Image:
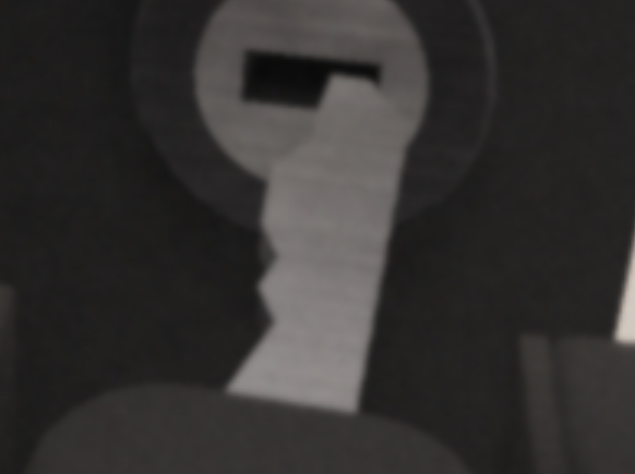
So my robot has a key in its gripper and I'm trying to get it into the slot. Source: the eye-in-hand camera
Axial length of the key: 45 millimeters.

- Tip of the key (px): [350, 95]
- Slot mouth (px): [310, 83]
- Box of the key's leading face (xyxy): [329, 75, 370, 115]
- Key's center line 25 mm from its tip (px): [273, 447]
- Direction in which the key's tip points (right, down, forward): [0.17, -0.81, 0.57]
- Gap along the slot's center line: 1.5 mm
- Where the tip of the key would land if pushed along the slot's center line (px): [352, 84]
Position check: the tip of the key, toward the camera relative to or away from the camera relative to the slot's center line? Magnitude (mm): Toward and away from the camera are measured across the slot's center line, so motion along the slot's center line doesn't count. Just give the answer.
Toward, 0.5 mm
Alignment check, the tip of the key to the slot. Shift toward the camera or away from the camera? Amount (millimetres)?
Away, 0.5 mm
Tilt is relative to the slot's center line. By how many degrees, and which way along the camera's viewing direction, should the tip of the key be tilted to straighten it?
18.2° away from the camera
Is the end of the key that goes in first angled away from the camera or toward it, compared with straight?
toward
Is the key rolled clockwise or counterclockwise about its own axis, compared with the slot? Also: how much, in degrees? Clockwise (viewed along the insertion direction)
Clockwise, 1.5 deg
